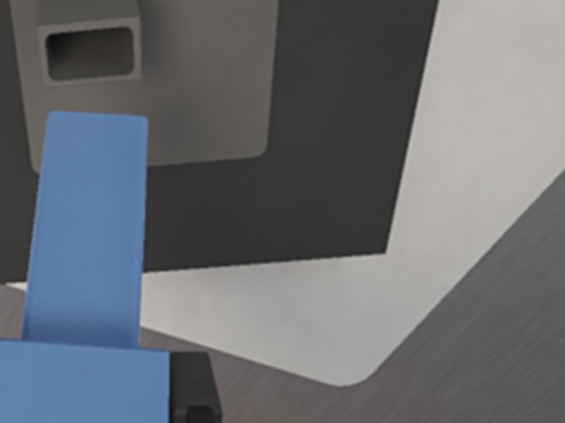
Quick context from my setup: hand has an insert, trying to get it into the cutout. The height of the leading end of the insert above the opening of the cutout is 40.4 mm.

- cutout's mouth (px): (90, 54)
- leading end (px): (97, 132)
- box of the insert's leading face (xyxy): [47, 110, 149, 153]
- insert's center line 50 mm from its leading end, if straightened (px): (110, 279)
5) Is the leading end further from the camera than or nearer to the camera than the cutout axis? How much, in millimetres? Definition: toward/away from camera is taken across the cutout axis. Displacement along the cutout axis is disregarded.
further, 0.1 mm
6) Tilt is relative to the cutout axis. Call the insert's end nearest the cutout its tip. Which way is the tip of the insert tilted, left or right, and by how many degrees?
Right, 7 degrees
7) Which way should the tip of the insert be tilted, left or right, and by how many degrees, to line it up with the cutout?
Left, 7 degrees
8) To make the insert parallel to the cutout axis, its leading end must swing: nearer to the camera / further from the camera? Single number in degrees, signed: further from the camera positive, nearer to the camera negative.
19
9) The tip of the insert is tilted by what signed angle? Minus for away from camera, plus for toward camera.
+19°
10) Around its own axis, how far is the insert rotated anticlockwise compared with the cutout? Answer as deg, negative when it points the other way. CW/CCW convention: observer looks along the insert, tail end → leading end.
-5
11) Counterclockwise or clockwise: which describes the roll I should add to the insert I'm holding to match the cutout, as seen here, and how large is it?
Counterclockwise, 5°.
